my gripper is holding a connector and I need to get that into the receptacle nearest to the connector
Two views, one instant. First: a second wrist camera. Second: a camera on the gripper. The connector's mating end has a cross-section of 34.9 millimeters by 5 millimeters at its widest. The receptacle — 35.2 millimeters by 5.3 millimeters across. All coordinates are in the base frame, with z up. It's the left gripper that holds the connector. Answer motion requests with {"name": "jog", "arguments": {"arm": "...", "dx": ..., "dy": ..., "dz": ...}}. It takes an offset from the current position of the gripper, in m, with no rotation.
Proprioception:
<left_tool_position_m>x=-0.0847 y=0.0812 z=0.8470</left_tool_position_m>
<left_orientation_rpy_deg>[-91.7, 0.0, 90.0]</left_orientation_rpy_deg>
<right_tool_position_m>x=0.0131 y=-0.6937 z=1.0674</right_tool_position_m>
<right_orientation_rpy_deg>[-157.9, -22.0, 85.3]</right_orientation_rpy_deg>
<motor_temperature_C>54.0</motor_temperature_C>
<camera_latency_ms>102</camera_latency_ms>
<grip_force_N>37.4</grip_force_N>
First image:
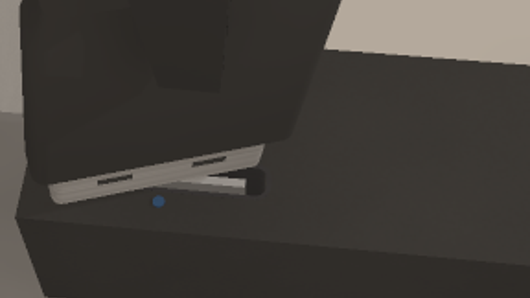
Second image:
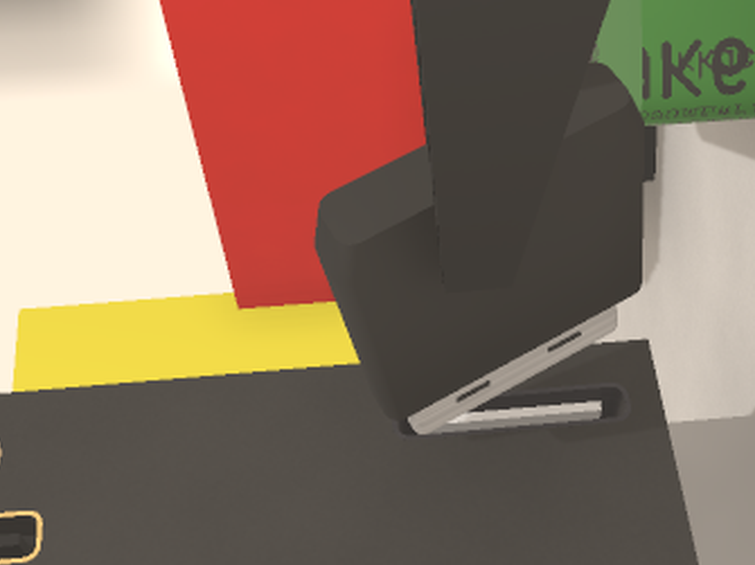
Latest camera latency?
102 ms
